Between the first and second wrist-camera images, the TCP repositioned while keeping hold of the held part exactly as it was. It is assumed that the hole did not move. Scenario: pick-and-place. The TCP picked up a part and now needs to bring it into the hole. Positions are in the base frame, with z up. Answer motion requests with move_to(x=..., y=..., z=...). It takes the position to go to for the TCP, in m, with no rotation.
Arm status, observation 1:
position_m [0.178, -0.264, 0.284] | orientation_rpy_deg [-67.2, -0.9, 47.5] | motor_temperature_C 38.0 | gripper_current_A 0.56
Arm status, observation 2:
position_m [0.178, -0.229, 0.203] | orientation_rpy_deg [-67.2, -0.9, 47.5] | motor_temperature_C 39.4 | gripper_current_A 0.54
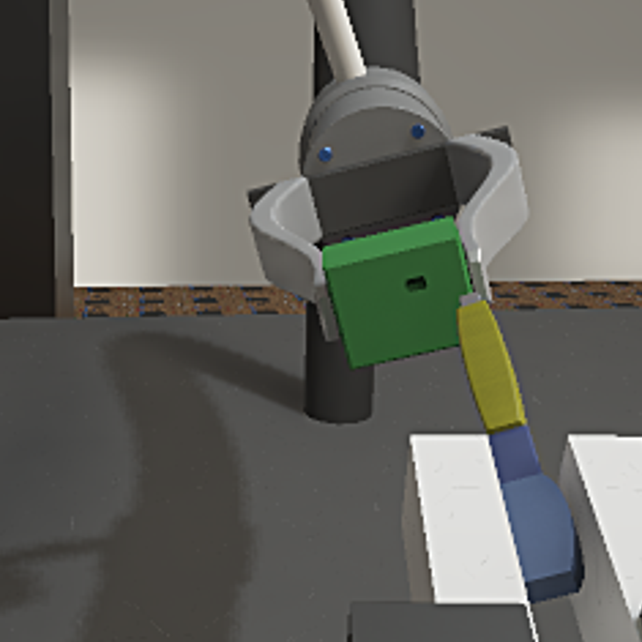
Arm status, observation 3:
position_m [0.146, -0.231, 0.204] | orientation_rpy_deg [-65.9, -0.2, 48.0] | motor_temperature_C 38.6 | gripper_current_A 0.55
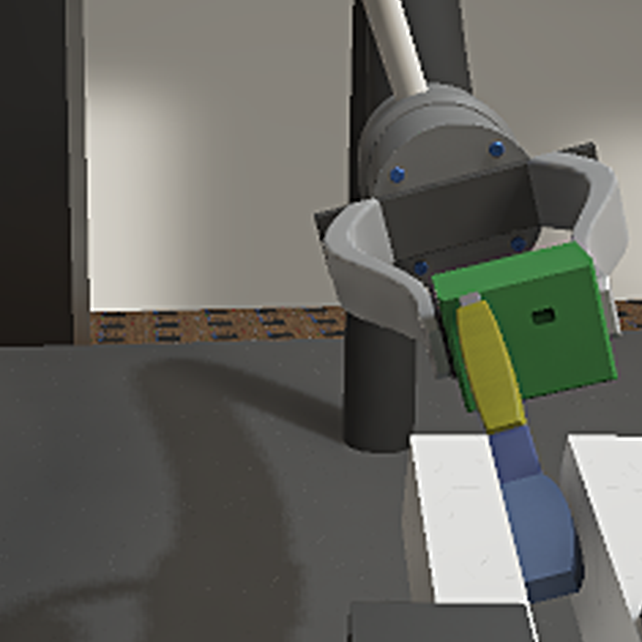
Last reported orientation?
[-65.9, -0.2, 48.0]
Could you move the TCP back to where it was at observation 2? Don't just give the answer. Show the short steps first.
Now at [0.146, -0.231, 0.204]
Move by [0.032, 0.002, -0.001]
x: 0.146 + 0.032 = 0.178
y: -0.231 + 0.002 = -0.229
z: 0.204 - 0.001 = 0.203
Answer: move_to(x=0.178, y=-0.229, z=0.203)
